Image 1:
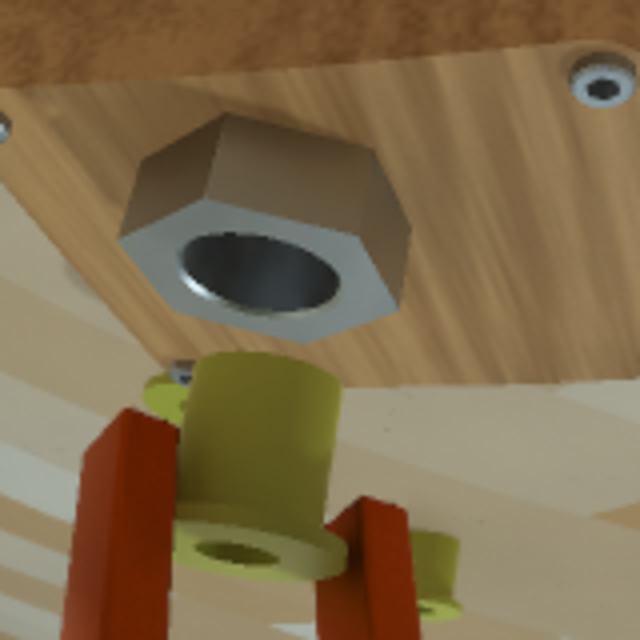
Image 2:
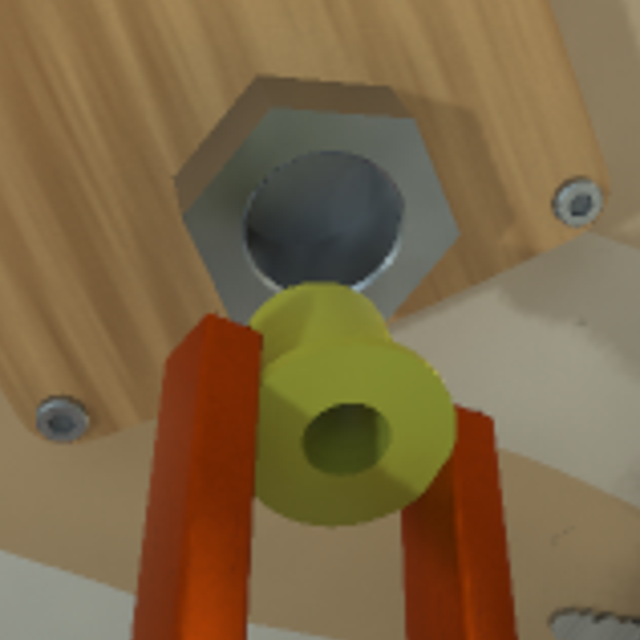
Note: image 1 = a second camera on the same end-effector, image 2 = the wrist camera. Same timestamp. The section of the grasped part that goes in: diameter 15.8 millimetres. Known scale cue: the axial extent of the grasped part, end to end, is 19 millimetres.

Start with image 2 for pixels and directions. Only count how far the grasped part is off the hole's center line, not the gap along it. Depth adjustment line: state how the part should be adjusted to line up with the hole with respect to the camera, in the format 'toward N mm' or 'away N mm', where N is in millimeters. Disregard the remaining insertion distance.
toward 5 mm

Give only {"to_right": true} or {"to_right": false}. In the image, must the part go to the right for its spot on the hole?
{"to_right": true}

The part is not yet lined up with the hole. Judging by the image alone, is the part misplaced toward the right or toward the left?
Toward the left

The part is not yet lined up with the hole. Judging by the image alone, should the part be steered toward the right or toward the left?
Toward the right
